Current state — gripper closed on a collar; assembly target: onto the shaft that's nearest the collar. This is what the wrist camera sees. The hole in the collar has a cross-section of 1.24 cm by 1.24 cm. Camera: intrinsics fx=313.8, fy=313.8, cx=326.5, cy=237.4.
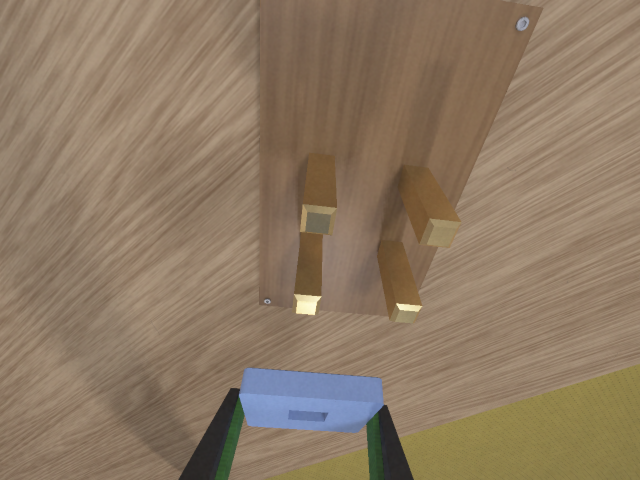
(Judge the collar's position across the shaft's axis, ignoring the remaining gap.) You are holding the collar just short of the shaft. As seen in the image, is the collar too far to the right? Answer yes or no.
Yes
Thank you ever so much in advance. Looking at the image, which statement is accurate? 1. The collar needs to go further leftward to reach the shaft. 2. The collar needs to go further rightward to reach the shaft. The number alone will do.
1
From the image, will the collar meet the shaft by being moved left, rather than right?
Yes
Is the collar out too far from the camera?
Yes
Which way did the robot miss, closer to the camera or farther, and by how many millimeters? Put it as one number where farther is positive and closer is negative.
+2.6 mm
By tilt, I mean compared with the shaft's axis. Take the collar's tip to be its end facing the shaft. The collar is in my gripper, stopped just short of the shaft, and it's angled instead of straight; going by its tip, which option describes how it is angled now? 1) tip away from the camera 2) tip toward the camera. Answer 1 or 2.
2
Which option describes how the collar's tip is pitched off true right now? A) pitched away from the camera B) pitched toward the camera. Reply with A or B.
B
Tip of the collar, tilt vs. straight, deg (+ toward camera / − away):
11°
